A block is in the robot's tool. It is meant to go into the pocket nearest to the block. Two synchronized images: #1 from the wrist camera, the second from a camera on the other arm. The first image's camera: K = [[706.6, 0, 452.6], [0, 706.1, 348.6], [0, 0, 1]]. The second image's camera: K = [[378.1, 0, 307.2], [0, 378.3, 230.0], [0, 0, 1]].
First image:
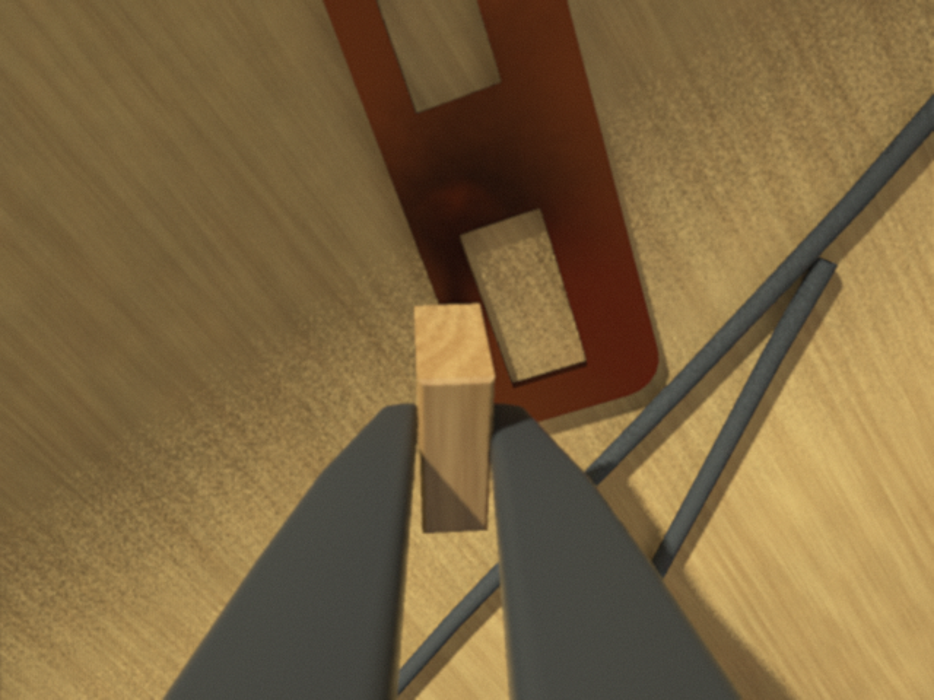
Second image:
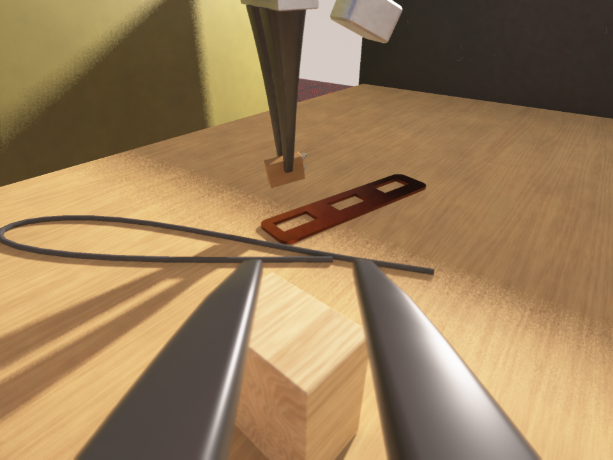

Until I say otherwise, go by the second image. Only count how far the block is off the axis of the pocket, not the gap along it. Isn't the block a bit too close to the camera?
No
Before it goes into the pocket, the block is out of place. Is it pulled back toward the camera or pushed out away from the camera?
Pushed out
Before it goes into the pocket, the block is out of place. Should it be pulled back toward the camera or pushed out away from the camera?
Pulled back
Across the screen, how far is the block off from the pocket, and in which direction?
7 mm to the left
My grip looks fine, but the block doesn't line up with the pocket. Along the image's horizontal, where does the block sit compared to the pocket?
To the left of it.
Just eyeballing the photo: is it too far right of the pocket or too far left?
It's too far left.
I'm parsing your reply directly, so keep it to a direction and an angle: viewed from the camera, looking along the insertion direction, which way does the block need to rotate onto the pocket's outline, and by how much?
counterclockwise 19°
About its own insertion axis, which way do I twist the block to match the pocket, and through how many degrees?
Counterclockwise, through 19 degrees.
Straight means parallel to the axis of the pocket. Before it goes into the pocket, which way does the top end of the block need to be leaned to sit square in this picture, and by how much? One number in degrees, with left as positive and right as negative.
-7°
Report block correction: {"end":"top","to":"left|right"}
{"end":"top","to":"right"}
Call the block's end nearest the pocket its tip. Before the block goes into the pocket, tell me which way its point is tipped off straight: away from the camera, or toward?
Away
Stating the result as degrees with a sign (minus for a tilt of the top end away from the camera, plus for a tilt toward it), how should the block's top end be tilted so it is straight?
-8°
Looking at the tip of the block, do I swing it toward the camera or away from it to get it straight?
Toward
